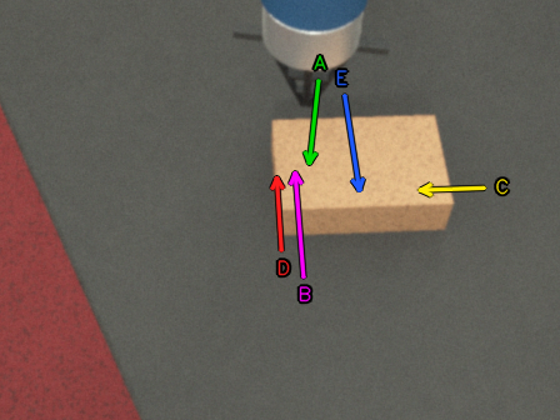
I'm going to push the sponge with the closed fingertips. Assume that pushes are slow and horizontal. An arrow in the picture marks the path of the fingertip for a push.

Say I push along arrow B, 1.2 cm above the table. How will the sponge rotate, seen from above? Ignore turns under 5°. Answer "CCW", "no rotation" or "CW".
CW
